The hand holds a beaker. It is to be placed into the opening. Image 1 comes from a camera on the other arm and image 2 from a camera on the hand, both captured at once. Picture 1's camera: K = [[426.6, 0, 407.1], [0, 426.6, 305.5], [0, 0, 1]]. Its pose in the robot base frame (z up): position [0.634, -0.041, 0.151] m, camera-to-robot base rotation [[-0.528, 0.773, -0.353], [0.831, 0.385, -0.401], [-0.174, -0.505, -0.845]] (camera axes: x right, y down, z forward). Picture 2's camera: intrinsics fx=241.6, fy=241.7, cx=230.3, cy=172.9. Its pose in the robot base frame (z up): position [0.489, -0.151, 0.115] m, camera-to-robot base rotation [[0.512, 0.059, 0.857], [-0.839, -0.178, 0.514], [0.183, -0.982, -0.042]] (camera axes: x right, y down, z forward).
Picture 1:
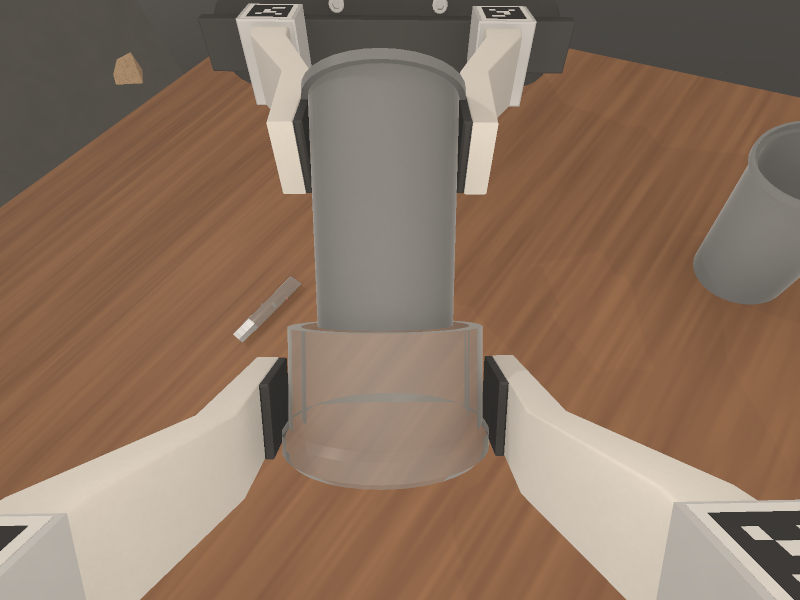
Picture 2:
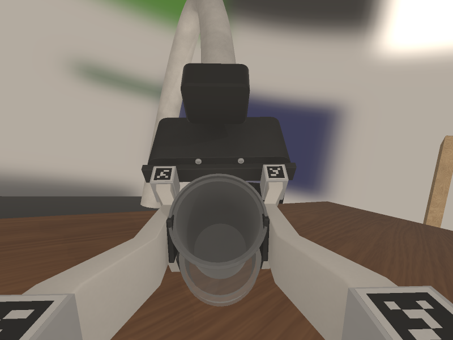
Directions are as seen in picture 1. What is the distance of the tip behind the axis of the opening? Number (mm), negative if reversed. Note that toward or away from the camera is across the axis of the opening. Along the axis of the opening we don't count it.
-3
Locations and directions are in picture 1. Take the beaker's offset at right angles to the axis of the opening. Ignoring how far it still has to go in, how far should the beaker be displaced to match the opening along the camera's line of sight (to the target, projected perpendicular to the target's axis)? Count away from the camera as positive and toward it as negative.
+3 mm
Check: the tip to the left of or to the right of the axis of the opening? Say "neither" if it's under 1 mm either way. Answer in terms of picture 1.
neither
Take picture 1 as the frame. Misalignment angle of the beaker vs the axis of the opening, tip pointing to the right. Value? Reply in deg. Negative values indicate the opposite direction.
0
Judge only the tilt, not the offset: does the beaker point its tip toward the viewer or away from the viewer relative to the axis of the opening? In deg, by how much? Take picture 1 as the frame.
0°
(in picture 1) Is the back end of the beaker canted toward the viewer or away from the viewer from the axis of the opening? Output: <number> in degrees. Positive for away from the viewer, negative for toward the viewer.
0
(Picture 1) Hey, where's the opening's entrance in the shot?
(386, 324)
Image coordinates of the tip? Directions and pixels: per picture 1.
(385, 325)
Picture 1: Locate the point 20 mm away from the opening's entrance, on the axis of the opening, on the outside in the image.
(385, 241)
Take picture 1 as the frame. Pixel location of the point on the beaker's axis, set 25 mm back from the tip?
(385, 217)
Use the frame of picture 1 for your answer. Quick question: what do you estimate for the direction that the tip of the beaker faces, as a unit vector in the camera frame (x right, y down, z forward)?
[0.01, 1.00, 0.03]
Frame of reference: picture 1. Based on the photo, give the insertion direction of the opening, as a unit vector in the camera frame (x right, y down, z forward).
[0.00, 1.00, 0.03]
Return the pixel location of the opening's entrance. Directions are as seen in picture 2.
(220, 255)
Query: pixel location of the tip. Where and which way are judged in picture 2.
(220, 249)
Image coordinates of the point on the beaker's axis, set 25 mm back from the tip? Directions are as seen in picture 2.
(219, 237)
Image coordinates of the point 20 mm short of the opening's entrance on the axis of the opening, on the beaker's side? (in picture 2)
(219, 246)
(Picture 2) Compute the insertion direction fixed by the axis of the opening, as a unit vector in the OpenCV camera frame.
[-0.02, 0.50, 0.87]
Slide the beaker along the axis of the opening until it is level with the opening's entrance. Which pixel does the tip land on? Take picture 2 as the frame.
(220, 249)
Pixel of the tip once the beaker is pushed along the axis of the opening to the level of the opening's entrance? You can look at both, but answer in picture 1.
(385, 325)
